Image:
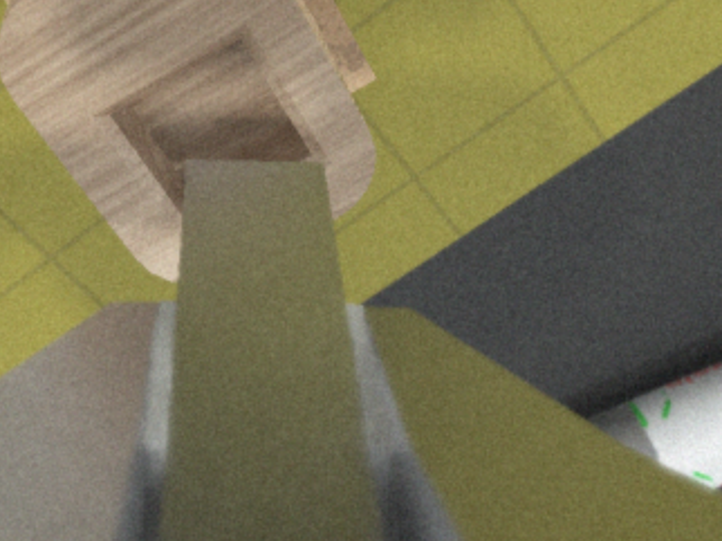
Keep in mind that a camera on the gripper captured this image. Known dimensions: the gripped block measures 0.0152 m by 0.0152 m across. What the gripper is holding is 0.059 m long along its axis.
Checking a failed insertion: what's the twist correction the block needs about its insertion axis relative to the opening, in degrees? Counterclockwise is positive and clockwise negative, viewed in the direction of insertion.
31°
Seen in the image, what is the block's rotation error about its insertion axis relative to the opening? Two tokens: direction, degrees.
clockwise 31
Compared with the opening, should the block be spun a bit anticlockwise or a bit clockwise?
anticlockwise
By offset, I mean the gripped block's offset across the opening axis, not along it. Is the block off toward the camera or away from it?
away
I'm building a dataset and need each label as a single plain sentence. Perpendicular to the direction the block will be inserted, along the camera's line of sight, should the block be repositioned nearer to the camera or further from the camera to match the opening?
It should be repositioned nearer to the camera.
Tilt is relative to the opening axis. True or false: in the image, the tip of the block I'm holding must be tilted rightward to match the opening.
False
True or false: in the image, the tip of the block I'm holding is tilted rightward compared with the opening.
True
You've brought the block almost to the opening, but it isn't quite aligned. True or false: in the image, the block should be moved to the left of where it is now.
True
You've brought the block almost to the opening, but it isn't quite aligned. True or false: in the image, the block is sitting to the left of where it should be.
False
